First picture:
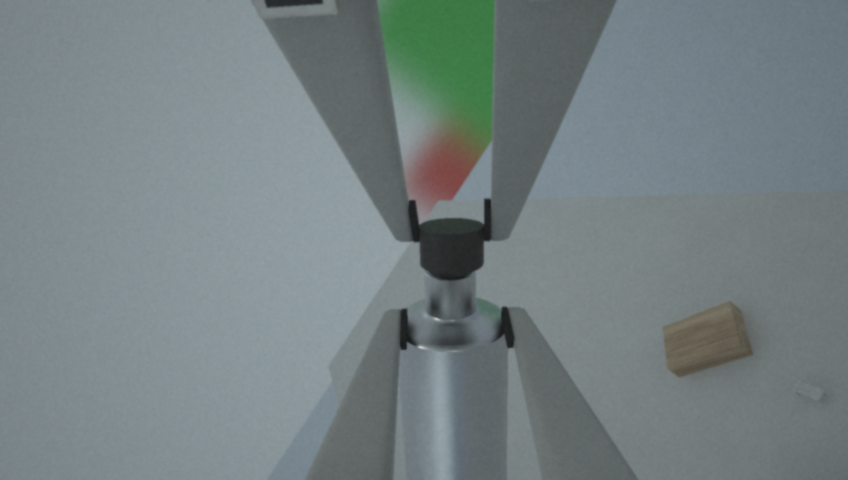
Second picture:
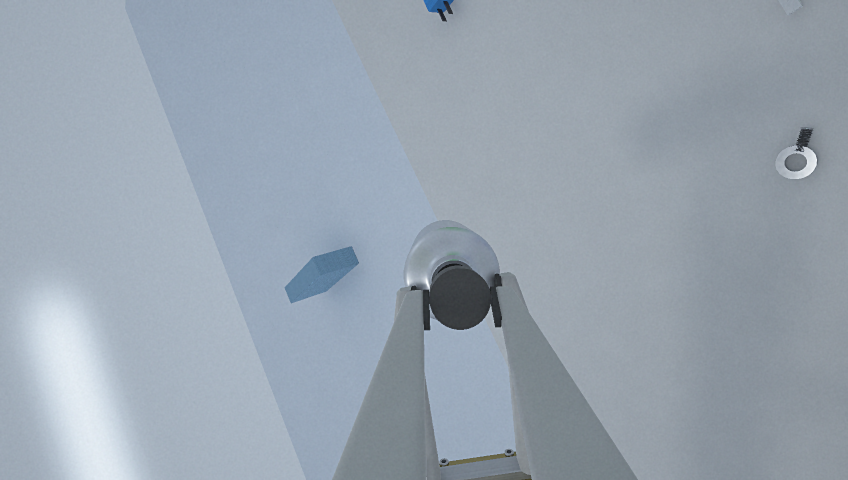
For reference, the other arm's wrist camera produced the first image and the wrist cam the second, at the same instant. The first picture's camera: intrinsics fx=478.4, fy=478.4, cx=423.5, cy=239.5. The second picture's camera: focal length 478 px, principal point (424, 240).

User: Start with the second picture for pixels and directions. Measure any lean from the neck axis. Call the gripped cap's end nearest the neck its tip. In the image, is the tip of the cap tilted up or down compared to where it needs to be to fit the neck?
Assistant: down

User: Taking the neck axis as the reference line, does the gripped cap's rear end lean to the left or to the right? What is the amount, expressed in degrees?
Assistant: 0°

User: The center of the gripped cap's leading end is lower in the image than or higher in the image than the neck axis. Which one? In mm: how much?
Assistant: Lower, 3.7 mm
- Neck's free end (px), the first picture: (449, 269)
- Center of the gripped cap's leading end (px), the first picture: (451, 263)
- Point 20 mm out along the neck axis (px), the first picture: (447, 215)
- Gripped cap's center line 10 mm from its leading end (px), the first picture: (451, 236)
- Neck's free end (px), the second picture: (454, 282)
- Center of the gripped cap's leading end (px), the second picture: (457, 294)
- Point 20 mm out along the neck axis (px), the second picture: (456, 292)
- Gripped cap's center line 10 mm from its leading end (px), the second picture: (459, 297)
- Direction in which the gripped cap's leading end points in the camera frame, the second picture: [0.01, -0.02, 1.00]
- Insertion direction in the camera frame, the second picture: [0.01, -0.07, 1.00]
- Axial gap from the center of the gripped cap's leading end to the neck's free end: 3.5 mm
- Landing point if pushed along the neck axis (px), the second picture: (457, 292)
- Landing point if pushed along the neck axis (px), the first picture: (452, 273)
